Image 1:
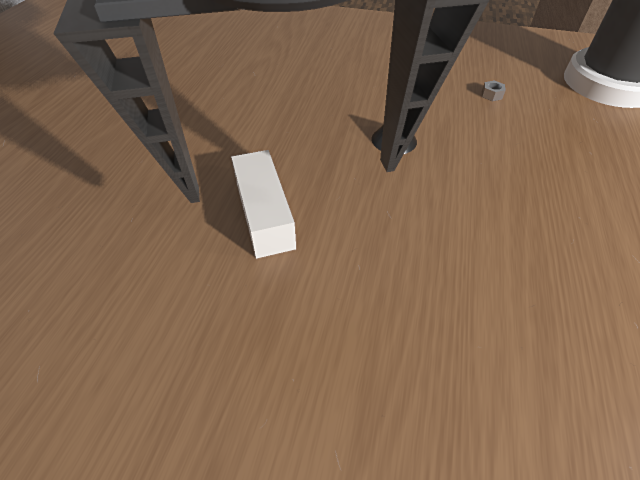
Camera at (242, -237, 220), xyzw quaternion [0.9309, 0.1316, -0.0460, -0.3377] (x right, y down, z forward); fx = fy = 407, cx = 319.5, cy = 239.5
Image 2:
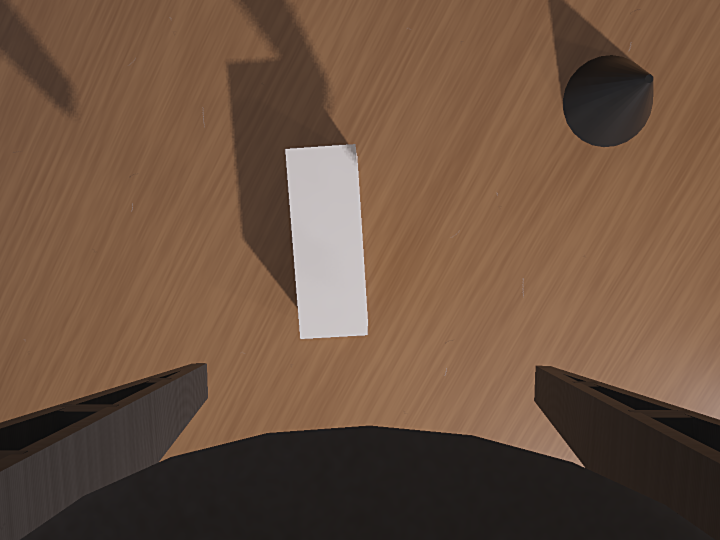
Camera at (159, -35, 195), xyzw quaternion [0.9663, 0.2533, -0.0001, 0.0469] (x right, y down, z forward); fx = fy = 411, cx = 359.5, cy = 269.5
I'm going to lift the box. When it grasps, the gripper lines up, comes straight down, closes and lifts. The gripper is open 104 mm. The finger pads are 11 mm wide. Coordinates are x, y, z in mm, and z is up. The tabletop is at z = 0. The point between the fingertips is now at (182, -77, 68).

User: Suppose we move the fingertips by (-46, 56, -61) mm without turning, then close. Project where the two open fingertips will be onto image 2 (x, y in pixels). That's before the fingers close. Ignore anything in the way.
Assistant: (226, 179) and (456, 179)

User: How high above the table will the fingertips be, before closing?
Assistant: 7 mm

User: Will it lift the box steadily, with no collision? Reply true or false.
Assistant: true

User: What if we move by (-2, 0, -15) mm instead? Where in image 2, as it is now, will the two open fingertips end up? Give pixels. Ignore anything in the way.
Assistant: (219, 362) and (512, 365)

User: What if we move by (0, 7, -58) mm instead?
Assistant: (263, 323) and (491, 324)
